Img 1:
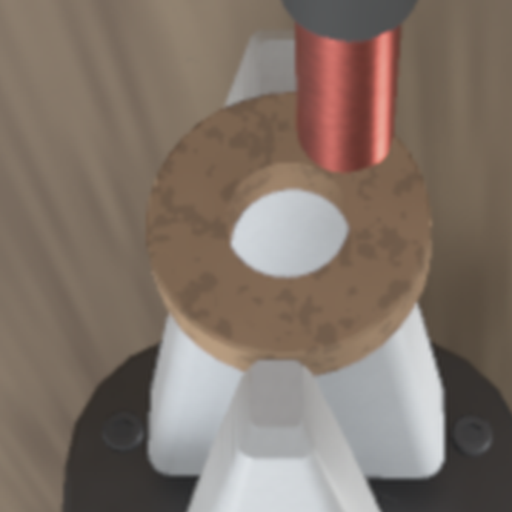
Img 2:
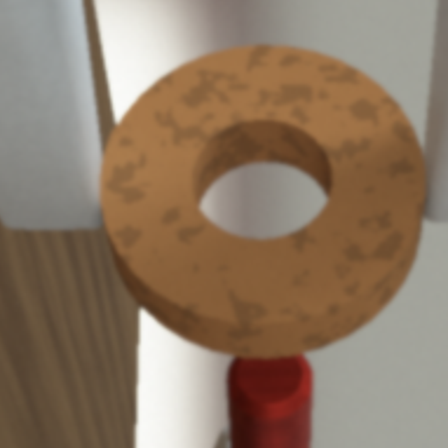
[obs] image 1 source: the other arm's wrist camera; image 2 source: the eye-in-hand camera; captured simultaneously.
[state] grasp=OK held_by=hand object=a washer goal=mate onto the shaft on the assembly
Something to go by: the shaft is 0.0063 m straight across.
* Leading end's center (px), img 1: (287, 218)
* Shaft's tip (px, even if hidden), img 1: (345, 133)
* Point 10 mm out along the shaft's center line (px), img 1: (343, 197)
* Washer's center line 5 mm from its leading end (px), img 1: (291, 245)
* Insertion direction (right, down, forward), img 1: [-0.01, -0.47, -0.88]
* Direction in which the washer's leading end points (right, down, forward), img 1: [-0.05, -0.45, -0.89]
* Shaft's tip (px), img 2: (269, 374)
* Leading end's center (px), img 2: (264, 219)
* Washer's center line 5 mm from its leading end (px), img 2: (262, 178)
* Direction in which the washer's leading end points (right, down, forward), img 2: [0.04, 0.45, 0.89]
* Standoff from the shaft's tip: 1.41 cm
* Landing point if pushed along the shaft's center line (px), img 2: (266, 326)
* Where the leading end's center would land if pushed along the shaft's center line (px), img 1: (284, 130)

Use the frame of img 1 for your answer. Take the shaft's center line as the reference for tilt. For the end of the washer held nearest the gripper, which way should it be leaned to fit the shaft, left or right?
left

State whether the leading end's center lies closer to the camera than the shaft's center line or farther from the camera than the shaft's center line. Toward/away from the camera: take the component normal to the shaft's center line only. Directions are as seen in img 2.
Farther

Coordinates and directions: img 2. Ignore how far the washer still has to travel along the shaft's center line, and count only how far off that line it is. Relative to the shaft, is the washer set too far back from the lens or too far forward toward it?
Too far back from the lens, 3.9 mm.
